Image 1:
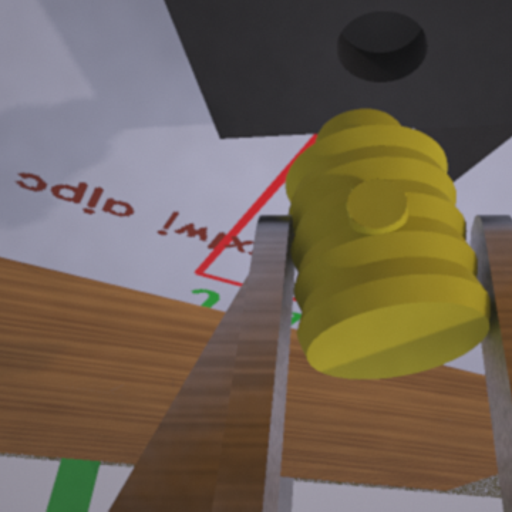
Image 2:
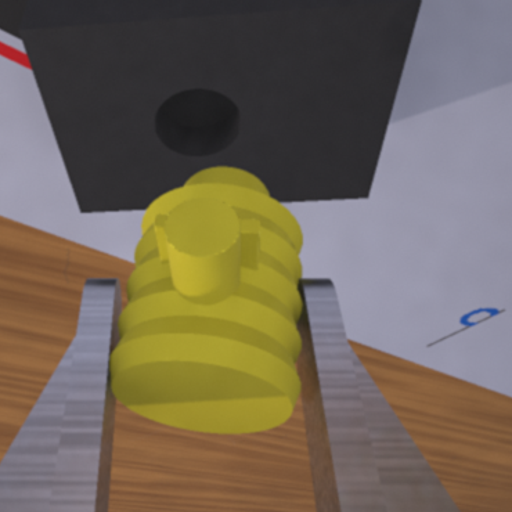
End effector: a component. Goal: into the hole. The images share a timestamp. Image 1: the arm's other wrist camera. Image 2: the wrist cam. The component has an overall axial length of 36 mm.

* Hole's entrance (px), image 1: [382, 48]
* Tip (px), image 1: [358, 139]
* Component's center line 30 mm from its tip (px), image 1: [389, 299]
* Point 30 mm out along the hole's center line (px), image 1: [387, 173]
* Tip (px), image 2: [225, 196]
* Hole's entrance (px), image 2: [197, 124]
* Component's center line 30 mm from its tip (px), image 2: [205, 356]
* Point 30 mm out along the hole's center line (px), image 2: [201, 245]
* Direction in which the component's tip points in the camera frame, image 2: [0.14, -0.78, 0.61]
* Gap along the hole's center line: 21.0 mm
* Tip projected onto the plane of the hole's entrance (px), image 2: [220, 116]
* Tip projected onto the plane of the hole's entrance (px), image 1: [358, 57]

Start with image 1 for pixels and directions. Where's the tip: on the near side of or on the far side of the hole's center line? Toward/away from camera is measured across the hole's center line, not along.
Far side

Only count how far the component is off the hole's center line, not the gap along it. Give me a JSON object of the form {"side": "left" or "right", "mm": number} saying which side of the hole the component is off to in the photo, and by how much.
{"side": "left", "mm": 4.5}

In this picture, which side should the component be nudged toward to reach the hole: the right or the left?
It should be nudged toward the right.

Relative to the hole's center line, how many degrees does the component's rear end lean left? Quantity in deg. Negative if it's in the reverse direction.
-8

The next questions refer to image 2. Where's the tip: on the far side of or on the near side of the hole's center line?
Near side

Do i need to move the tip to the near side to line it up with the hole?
No
